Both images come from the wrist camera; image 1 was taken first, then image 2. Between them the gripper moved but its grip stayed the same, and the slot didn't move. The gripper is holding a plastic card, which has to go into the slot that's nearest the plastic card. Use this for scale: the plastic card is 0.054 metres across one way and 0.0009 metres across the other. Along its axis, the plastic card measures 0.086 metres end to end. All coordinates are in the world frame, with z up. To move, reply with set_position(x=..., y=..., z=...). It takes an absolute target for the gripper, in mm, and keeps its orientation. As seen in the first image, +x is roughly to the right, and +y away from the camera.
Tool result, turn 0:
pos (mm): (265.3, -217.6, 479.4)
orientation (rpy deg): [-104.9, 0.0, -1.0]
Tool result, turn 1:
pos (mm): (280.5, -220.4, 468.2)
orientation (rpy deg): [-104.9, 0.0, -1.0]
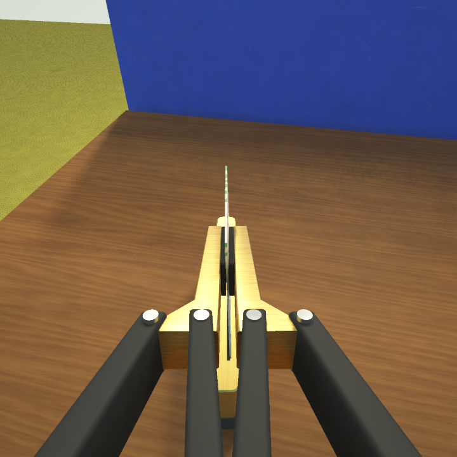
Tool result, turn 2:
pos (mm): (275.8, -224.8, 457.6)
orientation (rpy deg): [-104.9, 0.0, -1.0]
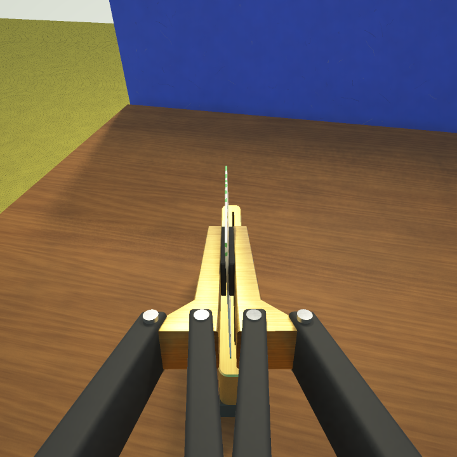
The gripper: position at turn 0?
(265.3, -217.6, 479.4)
